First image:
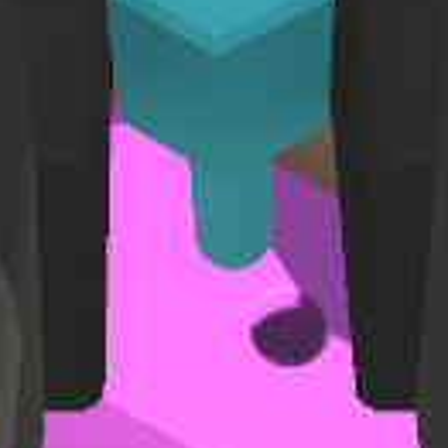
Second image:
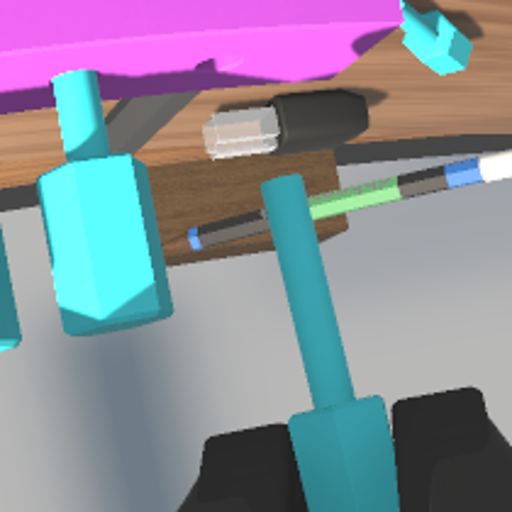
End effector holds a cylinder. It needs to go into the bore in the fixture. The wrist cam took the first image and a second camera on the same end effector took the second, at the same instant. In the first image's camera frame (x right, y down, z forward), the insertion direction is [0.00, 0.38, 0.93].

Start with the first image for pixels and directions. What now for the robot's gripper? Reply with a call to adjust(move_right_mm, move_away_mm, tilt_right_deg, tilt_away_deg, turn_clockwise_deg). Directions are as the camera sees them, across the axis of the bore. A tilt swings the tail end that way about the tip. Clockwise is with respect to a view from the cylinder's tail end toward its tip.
adjust(3.7, -0.9, 2, 0, 0)
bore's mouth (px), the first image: (288, 326)
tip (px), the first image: (233, 233)
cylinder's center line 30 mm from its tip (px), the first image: (223, 13)
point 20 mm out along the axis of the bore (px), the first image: (306, 215)
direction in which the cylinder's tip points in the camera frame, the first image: [0.04, 0.37, 0.93]
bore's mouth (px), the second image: (219, 64)
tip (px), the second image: (280, 180)
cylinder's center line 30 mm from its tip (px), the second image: (351, 474)
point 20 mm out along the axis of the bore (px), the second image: (256, 255)
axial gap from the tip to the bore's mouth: 13.0 mm
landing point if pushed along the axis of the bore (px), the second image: (256, 59)
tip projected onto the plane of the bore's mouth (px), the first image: (227, 304)
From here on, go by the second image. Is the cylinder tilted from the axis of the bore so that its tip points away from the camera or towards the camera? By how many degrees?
0 deg
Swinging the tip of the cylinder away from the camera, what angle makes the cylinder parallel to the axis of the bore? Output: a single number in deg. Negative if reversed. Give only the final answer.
0
